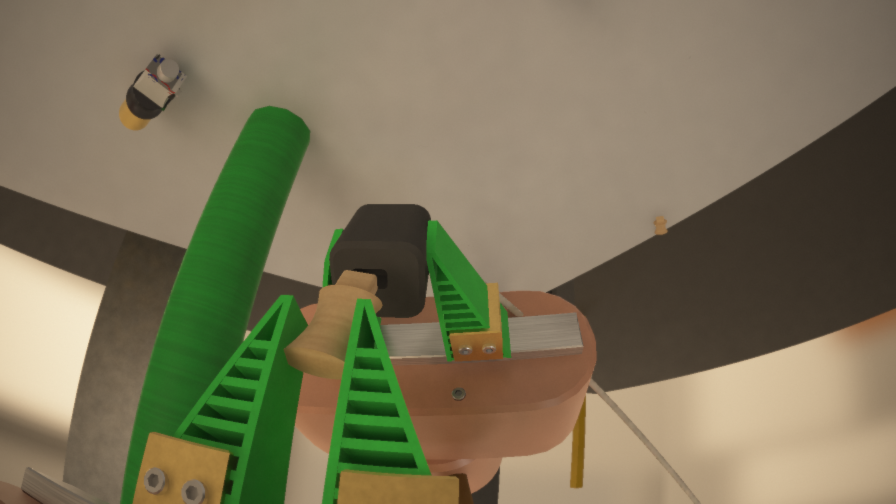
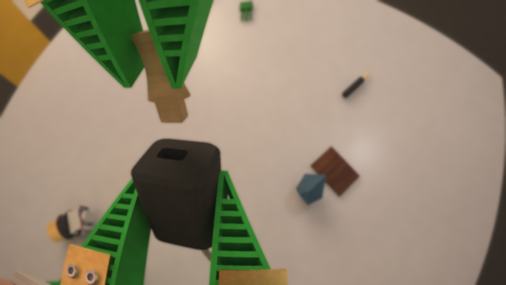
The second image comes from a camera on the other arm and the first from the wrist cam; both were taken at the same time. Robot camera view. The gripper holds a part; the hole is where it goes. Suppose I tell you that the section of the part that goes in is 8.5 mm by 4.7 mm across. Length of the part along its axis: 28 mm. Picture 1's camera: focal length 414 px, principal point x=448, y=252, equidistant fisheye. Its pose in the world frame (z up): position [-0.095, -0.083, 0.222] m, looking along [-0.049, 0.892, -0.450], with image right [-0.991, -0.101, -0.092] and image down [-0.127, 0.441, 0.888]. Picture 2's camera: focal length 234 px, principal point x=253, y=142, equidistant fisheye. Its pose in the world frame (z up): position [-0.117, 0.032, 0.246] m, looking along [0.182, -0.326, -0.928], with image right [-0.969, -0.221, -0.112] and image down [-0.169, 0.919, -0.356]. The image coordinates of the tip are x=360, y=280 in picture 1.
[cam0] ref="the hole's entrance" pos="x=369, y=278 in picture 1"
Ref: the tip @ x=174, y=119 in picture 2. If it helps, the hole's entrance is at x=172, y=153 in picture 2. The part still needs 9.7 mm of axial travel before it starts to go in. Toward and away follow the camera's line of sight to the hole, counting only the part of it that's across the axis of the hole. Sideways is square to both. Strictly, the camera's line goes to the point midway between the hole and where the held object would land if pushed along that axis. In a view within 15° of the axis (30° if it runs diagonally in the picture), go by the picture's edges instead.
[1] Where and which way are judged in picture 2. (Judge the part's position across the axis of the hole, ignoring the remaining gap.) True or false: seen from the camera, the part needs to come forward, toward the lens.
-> True

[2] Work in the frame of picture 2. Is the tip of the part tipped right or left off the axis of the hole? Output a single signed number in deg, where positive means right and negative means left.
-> 8

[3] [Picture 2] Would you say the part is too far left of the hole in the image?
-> No

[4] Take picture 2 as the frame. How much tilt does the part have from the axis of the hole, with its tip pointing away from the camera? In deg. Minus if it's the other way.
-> 2

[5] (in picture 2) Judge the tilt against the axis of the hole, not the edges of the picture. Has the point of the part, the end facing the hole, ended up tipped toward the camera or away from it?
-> Away from it

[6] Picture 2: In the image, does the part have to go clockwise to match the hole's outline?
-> No.

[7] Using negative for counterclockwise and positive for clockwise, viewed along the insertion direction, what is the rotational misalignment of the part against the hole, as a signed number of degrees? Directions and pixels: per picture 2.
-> +5°
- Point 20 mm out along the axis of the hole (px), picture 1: x=353, y=322
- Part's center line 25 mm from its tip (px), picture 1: x=321, y=352
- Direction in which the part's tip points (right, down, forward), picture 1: [0.14, -0.50, 0.86]
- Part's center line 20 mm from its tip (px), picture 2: x=158, y=57
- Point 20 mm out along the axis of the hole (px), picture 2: x=163, y=93
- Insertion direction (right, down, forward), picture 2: [-0.04, 0.85, 0.52]
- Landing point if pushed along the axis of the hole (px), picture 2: x=178, y=145
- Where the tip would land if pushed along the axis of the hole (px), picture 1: x=368, y=261
